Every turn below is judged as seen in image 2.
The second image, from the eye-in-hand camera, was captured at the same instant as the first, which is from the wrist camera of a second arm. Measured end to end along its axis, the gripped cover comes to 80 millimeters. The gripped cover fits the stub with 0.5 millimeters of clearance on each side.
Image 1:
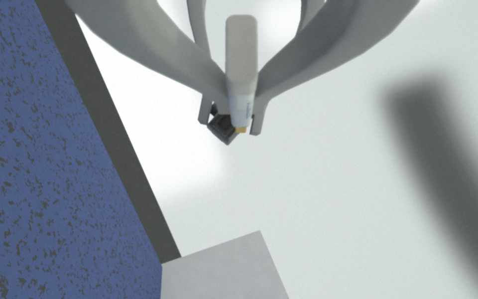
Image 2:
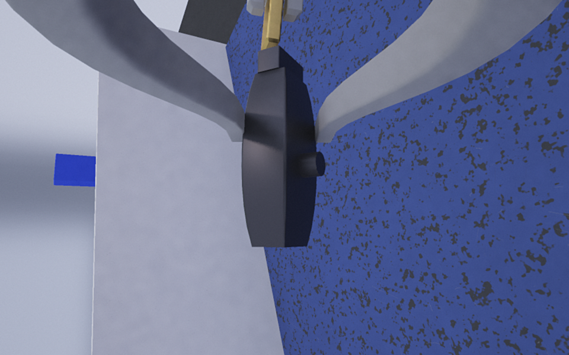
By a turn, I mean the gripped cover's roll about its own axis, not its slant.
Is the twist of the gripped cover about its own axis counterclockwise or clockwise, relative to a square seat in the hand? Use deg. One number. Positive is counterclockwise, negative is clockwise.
+29
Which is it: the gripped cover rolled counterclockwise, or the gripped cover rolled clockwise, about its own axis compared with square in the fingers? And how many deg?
29 degrees counterclockwise
